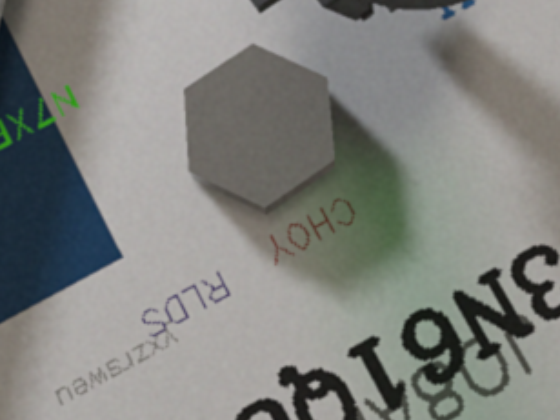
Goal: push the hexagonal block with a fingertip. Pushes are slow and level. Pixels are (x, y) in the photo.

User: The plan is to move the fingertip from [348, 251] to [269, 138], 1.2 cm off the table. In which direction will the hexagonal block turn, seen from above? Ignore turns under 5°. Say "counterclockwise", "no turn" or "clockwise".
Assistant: no turn
